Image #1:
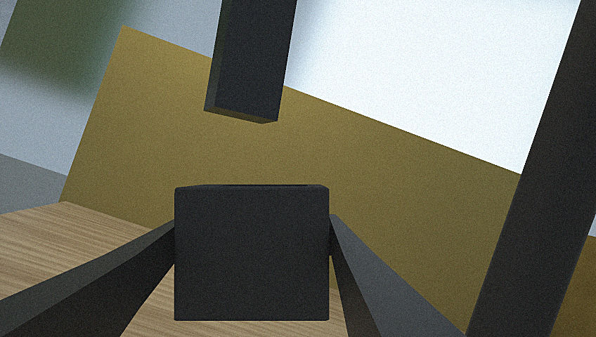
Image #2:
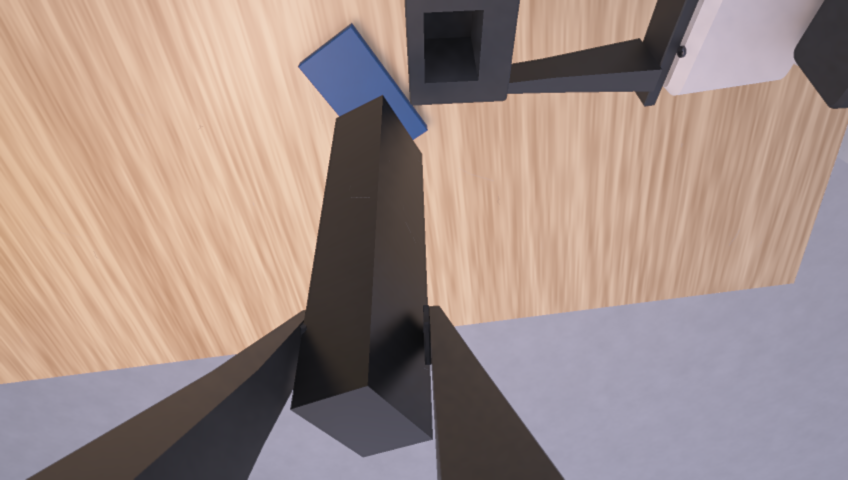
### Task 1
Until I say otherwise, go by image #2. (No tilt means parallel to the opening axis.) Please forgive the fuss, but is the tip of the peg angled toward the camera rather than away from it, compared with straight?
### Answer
No

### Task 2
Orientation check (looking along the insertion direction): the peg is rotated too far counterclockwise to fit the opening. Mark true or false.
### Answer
True

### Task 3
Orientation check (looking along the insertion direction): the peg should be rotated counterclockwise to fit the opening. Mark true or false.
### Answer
False

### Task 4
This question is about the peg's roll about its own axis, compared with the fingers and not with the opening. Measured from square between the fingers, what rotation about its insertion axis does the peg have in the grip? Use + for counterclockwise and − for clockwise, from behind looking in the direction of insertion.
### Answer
27°

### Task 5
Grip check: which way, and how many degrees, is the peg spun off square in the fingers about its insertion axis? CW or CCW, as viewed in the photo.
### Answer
CCW 27°

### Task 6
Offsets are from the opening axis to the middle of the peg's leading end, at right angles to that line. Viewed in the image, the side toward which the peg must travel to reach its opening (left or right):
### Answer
Right

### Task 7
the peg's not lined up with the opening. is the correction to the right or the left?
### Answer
to the right

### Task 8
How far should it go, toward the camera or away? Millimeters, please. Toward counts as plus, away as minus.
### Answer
+13.1 mm
